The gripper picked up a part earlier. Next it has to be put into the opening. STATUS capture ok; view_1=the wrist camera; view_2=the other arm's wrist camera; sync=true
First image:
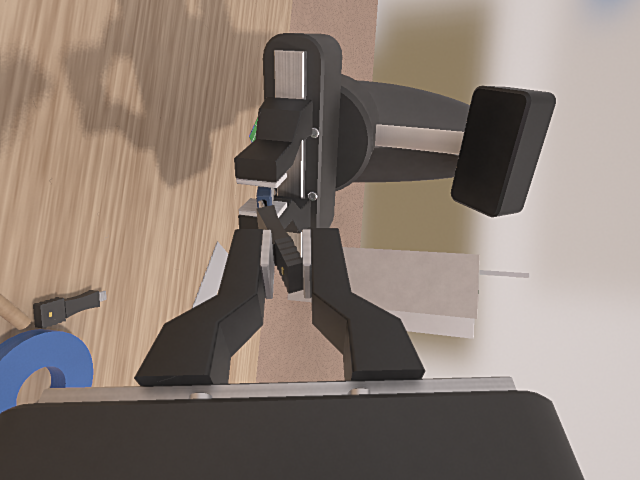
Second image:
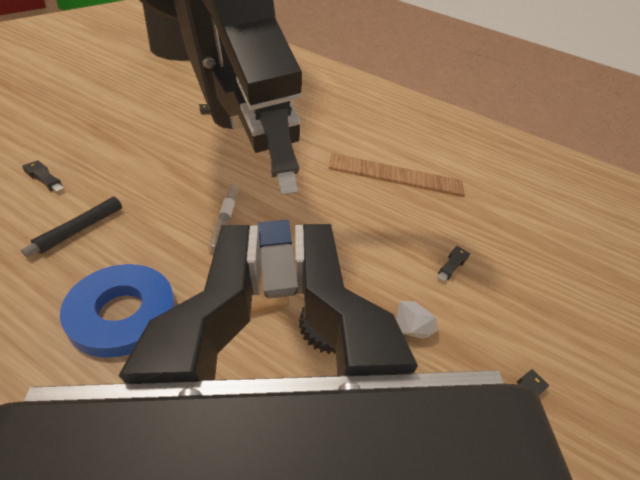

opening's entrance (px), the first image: (264, 207)
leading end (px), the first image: (261, 206)
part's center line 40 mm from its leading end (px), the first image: (295, 277)
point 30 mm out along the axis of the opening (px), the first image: (258, 250)
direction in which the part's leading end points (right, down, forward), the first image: [-0.37, -0.59, 0.72]
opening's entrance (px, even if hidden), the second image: (273, 224)
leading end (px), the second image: (289, 193)
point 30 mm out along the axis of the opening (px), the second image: (265, 149)
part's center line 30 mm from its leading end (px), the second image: (272, 108)
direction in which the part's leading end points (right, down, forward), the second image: [0.20, 0.97, -0.10]
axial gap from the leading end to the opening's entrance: 11 mm
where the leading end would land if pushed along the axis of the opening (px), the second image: (293, 222)
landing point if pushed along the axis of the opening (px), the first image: (263, 192)
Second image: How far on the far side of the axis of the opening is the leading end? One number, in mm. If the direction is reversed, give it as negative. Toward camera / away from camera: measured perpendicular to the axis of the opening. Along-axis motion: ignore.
0
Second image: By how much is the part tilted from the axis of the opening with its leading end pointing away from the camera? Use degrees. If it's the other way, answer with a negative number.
19
